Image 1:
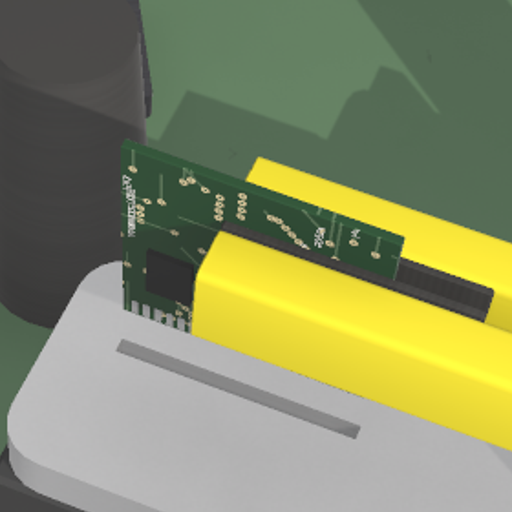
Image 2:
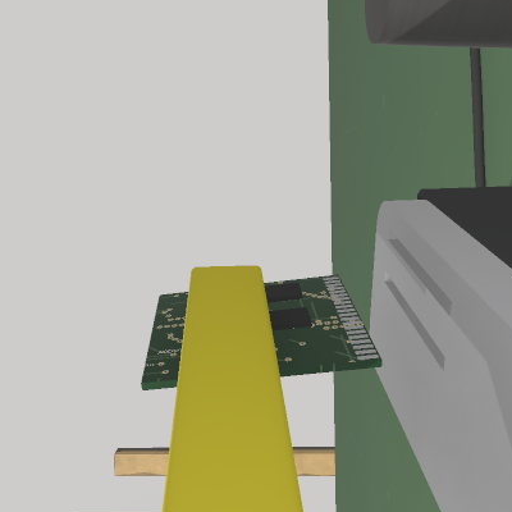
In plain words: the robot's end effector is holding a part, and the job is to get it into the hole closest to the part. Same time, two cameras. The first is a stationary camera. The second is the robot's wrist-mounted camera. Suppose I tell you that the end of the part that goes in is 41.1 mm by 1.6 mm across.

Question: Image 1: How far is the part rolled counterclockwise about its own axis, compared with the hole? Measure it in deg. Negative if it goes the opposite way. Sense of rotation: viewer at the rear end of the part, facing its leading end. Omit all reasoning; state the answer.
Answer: 0
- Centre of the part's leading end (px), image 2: (357, 313)
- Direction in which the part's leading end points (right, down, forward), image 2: [0.99, -0.12, -0.10]
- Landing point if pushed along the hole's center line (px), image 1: (239, 387)
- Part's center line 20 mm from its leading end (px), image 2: (261, 324)
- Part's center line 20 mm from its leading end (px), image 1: (251, 282)
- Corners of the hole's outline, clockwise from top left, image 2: (385, 270), (445, 357), (443, 371), (384, 281)
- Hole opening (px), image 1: (237, 388)
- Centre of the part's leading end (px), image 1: (244, 349)
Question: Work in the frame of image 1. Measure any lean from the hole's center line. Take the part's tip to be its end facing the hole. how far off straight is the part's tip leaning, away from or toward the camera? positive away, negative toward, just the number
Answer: +5°
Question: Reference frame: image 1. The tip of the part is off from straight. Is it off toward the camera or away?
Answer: away
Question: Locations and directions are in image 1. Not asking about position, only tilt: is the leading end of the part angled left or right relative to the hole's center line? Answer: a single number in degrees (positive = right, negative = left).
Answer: 1
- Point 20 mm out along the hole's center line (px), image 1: (247, 316)
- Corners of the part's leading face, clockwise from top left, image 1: (128, 302), (366, 390), (363, 398), (124, 310)
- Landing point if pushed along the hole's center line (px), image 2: (410, 312)
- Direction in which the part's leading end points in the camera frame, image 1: [-0.02, 0.45, 0.90]
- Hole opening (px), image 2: (409, 313)
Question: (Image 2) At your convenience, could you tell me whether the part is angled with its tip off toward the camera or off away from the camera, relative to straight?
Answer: Toward
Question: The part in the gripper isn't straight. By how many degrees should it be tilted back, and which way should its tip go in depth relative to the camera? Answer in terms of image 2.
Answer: 2°, tip away from the camera
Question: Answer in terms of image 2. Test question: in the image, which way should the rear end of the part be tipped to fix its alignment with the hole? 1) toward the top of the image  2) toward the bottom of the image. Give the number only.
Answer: 1
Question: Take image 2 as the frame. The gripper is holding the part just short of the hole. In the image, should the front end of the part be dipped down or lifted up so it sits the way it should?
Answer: down
